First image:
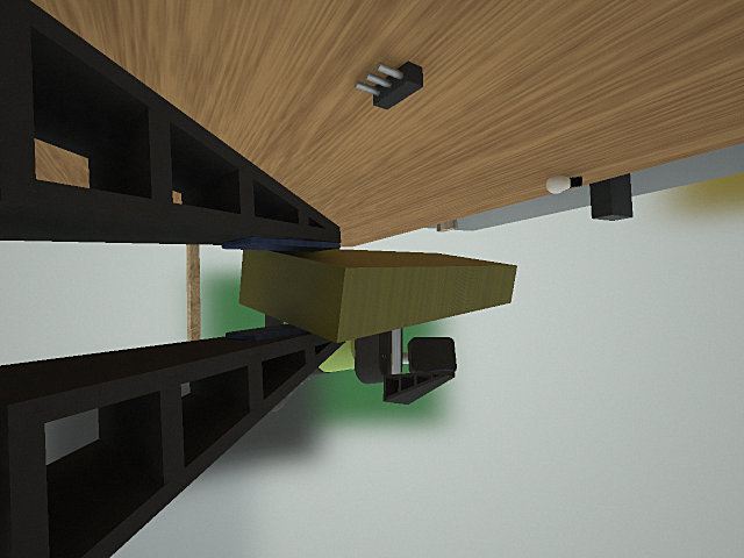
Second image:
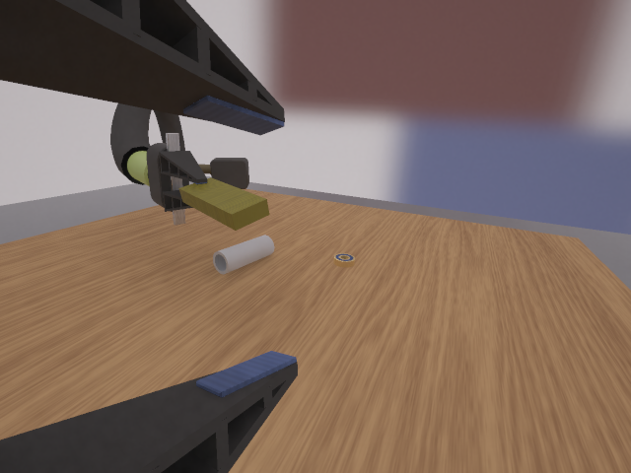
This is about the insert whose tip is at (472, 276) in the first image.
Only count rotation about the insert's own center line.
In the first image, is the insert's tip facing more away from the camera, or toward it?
away
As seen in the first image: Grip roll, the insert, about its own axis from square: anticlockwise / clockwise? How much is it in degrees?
clockwise, 13°
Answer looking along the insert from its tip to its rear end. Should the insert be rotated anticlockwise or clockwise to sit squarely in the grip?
clockwise
